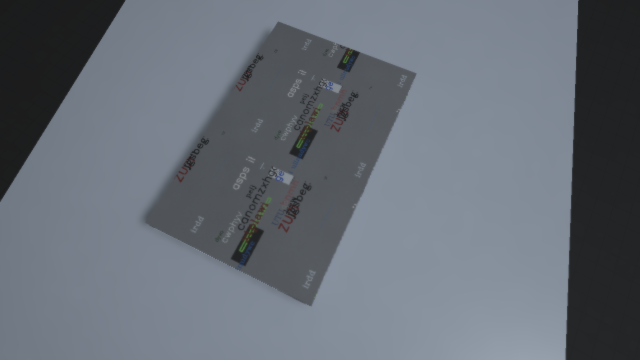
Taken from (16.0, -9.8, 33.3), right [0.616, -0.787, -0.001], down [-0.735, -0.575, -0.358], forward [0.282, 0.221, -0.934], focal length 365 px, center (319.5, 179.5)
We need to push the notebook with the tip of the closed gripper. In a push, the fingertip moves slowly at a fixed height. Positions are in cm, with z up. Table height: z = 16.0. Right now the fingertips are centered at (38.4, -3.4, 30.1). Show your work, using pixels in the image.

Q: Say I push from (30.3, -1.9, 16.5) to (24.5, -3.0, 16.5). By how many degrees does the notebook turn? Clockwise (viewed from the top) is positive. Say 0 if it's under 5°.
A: Center of mass: (292, 147)
Path: (364, 26) to (318, 103)
The line of the push goes through the center of mass.
That leaves almost no lever to turn it.
Answer: 0
